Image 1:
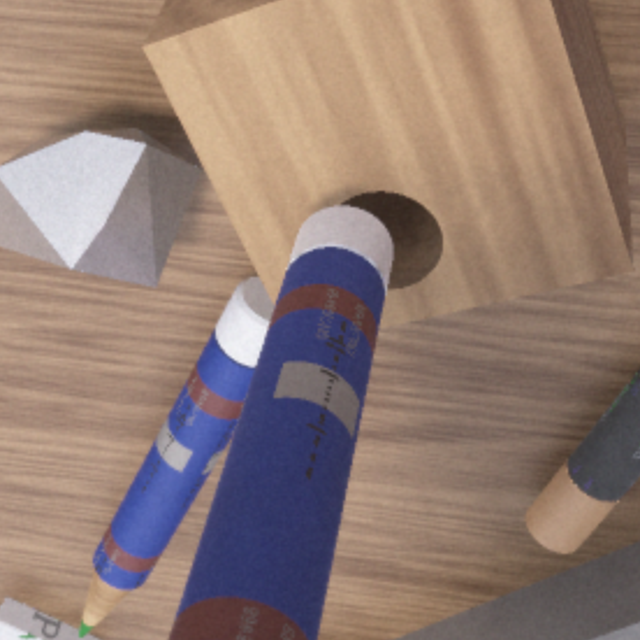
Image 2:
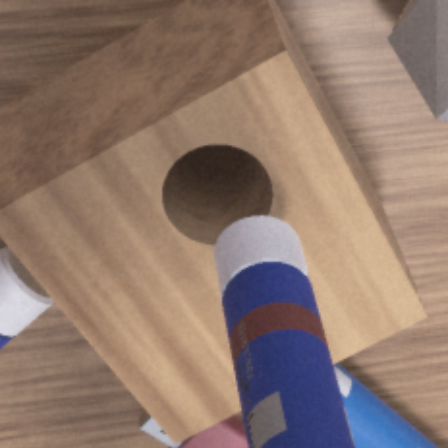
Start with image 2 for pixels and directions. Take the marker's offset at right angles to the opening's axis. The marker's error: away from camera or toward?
Away from the camera.

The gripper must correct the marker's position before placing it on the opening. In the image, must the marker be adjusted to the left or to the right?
To the left

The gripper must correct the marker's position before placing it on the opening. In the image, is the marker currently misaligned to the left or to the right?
To the right

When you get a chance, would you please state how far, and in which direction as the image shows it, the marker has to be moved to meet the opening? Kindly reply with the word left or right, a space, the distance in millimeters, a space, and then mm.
left 4.8 mm

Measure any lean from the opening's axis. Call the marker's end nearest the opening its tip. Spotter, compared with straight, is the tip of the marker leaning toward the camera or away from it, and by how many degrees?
Toward the camera, 6°

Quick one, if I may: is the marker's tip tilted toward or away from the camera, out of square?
Toward
